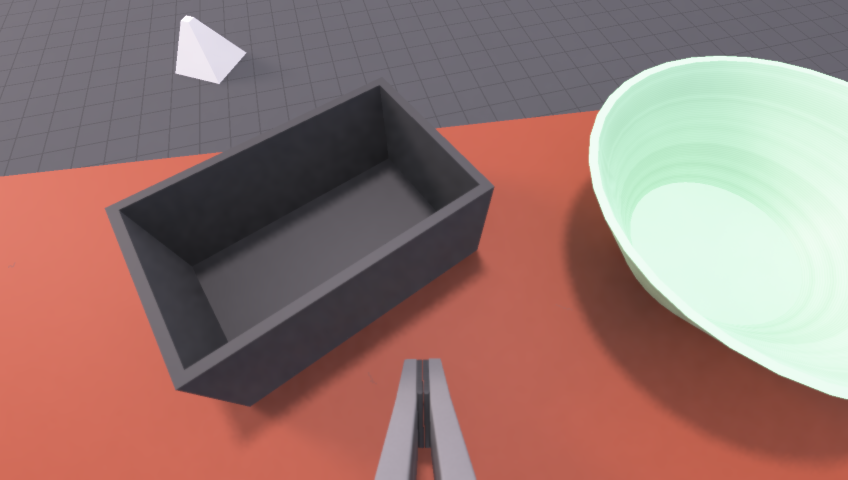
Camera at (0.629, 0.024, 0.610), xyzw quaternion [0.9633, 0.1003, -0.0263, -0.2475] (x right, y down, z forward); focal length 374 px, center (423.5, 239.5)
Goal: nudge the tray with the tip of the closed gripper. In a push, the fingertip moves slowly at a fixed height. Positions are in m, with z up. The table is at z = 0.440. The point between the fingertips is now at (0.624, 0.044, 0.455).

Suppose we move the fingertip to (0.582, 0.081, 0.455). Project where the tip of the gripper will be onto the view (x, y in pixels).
(347, 278)

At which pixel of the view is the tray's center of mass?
(323, 238)

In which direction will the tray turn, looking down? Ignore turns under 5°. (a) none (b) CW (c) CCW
a
